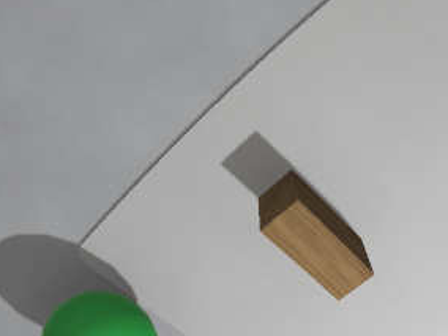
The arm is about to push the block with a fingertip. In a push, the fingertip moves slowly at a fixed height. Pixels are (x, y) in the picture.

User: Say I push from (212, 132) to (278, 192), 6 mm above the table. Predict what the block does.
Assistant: It slides along with almost no turn.
